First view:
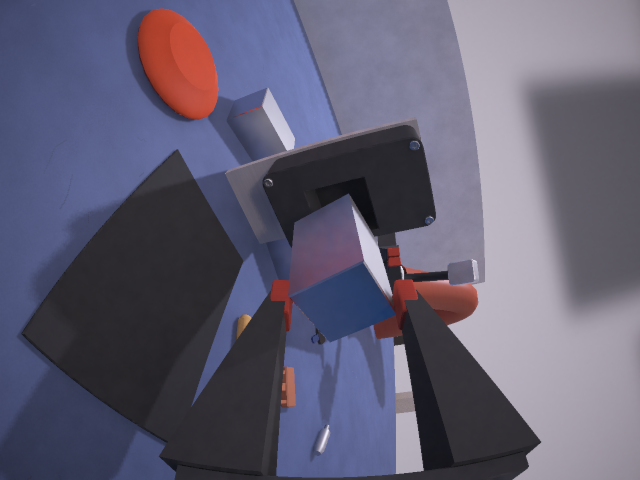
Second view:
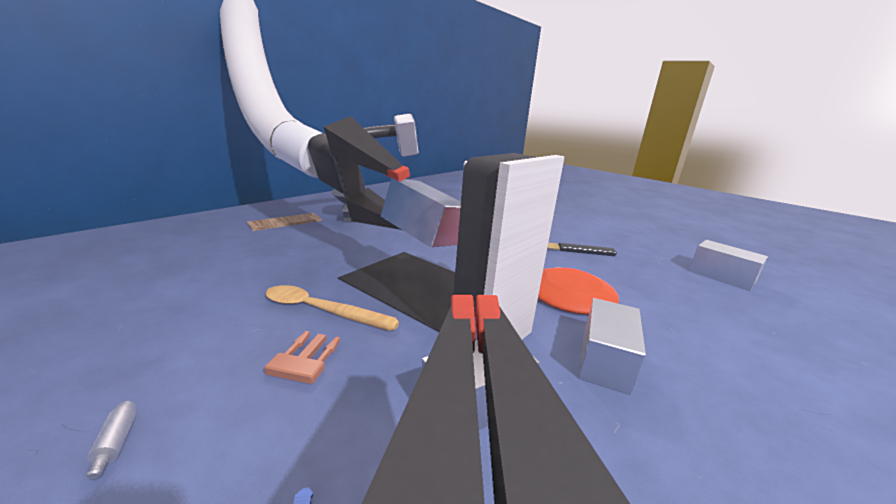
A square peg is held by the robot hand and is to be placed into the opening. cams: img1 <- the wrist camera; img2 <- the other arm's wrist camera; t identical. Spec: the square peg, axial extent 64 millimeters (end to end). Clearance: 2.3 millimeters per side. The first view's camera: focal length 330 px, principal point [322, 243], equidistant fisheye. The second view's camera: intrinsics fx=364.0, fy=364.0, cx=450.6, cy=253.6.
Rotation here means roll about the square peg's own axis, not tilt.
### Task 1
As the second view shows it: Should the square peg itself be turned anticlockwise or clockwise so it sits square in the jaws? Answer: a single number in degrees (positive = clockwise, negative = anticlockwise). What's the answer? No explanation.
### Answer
-30

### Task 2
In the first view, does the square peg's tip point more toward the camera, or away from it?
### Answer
away

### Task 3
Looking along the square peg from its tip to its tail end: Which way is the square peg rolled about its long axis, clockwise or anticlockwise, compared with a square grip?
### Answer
clockwise

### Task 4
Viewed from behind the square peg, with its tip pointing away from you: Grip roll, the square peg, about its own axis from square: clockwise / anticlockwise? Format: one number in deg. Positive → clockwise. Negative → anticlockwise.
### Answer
-30
